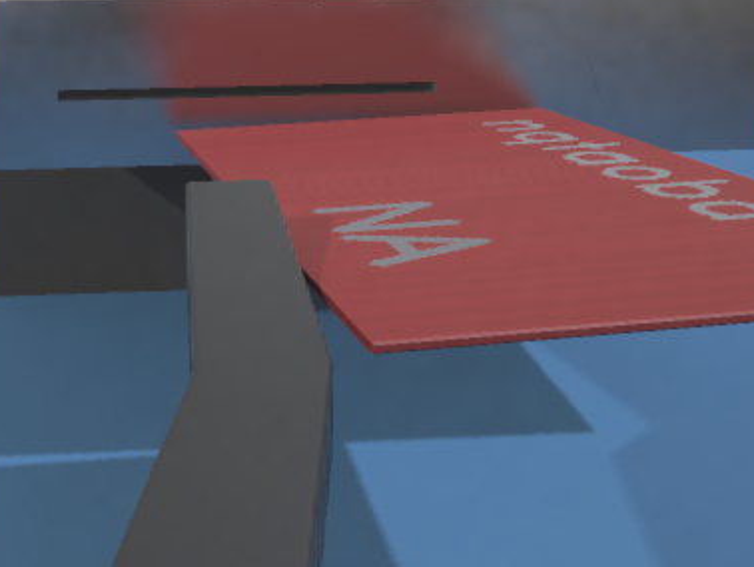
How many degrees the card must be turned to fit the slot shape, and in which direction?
1.6° clockwise
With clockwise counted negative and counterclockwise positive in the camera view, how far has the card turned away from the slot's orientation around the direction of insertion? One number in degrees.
+1.6°
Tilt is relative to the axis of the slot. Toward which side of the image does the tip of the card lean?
Left
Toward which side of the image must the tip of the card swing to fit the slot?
Right
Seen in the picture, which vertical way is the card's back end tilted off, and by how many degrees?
Up, 7.4°
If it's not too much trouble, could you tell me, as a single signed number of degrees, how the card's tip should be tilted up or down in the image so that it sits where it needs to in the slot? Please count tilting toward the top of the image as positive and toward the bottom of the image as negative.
+7.4°
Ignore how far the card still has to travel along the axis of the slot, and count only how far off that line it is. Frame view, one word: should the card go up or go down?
up
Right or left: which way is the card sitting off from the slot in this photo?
right
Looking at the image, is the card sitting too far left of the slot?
No
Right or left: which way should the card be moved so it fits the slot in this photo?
left
